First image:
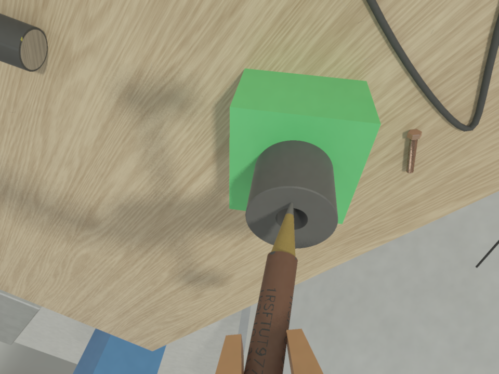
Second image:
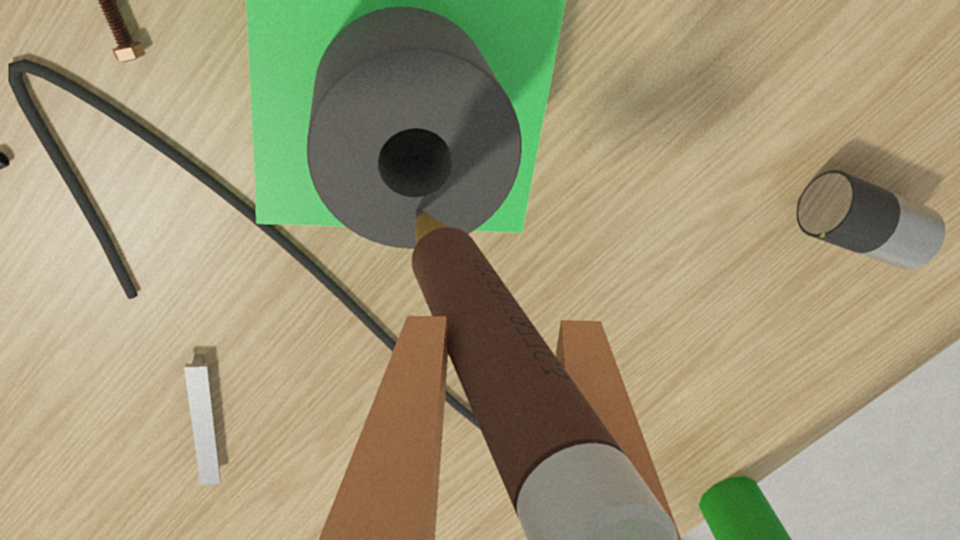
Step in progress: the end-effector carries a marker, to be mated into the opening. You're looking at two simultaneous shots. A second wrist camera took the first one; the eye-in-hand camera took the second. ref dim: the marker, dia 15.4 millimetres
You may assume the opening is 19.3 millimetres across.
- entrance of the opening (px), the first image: (291, 219)
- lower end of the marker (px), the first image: (291, 203)
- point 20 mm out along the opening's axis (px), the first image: (290, 246)
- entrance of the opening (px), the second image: (415, 163)
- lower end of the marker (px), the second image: (418, 211)
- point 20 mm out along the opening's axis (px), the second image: (422, 198)
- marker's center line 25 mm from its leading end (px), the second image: (436, 244)
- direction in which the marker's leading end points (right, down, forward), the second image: [-0.25, -0.39, 0.89]
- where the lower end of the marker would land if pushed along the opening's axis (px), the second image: (418, 210)
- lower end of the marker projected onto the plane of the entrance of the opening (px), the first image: (291, 203)

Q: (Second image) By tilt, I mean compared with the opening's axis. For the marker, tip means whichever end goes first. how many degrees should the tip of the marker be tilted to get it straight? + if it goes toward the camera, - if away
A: +8°

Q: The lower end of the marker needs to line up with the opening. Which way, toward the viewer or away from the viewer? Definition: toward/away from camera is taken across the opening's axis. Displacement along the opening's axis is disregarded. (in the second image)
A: toward

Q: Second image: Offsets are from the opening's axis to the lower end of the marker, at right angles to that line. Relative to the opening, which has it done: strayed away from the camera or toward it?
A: away

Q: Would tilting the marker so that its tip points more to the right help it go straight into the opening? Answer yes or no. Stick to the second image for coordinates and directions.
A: yes

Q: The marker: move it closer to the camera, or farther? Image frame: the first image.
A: Farther

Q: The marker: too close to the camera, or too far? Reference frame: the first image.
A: Too close
